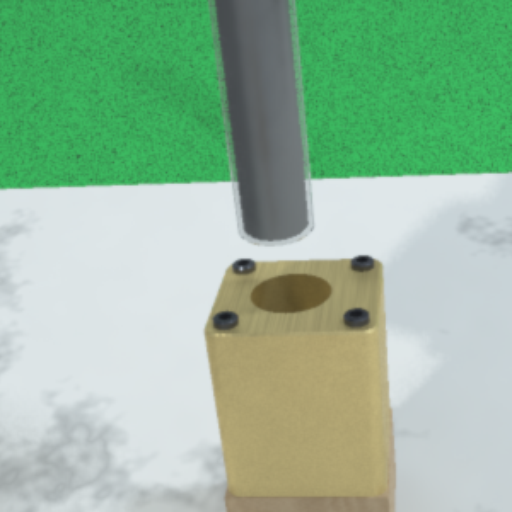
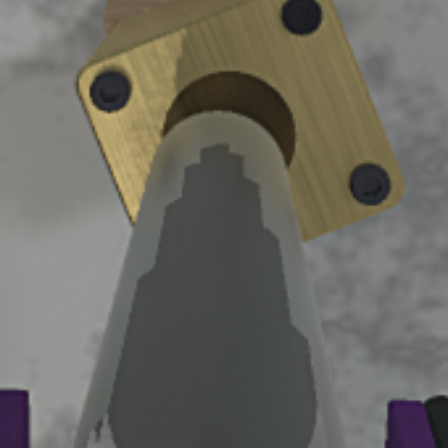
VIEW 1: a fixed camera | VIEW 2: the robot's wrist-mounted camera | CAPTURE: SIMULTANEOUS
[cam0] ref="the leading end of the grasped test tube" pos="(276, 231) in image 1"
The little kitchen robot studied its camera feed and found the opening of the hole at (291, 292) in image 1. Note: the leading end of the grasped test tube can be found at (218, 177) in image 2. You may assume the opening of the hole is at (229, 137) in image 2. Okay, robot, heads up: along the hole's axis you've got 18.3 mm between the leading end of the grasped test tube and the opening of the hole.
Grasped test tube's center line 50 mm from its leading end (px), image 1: (255, 35)
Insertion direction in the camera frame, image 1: [0.07, 0.87, 0.48]
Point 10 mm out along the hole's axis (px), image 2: (229, 154)
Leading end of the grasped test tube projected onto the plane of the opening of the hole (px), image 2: (218, 144)
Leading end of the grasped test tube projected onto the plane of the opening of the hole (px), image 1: (283, 293)

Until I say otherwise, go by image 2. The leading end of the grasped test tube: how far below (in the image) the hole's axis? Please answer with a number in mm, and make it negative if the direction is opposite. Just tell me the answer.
1.1

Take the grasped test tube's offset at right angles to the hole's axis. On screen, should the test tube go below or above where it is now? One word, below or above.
above

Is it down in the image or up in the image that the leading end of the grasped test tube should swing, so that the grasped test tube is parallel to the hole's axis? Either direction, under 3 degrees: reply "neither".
neither

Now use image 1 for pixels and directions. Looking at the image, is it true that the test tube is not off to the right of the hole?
Yes

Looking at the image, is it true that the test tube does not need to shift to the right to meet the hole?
No

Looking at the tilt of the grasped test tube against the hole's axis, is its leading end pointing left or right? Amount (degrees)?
0 degrees
